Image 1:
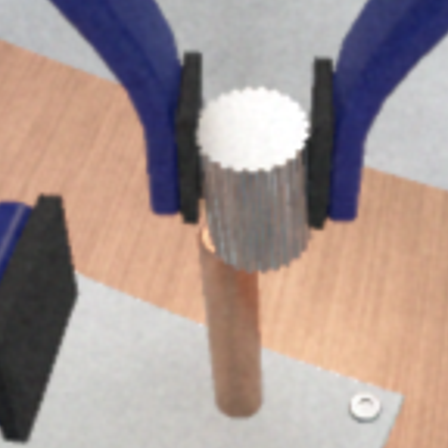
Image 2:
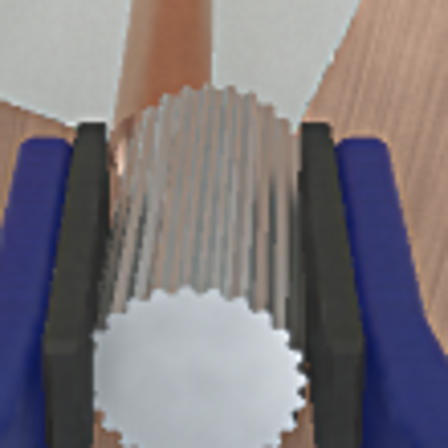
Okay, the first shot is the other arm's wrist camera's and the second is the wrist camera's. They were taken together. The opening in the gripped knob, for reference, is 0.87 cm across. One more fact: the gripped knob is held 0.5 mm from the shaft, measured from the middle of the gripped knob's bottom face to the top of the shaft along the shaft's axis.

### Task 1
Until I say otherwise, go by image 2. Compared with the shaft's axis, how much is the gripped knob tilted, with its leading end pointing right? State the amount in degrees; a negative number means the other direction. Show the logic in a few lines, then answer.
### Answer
Leading end at (215, 161)
20 mm back along its center line: (196, 360)
If it were straight, that would be at (209, 362)
The difference has a component of 13.5 px left
At about 15.24 px/mm, that's 13.5 / 15.24 = 0.9 mm
Its rear end leans asin(0.9 / 20) = 3° that way, so its leading end points right
Answer: 3

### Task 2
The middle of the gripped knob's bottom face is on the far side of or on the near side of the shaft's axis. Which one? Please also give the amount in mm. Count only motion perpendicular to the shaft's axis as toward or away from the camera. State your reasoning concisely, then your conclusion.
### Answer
Image 2: leading end at (215, 161), shaft at (158, 158)
Image 1: leading end at (260, 232), shaft at (227, 234)
Let g be the gap along the axis, d the offset away from image 2's camera, and s the offset to the right in image 2
s ≈ 4.6 mm
In image 2 it looks -0.2 mm out along the axis: 0.61 g + 0.79 d - 0.03 s = -0.2
In image 1 it looks 0.1 mm out along the axis: 0.6 g - 0.79 d - 0.12 s = 0.1
Solving: g = 0.5 mm, d = -0.5 mm
Answer: 0.5 mm to the near side
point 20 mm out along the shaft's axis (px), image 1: (221, 140)
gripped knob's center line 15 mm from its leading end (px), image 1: (253, 163)
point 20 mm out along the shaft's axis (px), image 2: (139, 357)
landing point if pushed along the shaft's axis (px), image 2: (215, 157)
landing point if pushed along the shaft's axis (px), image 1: (260, 234)
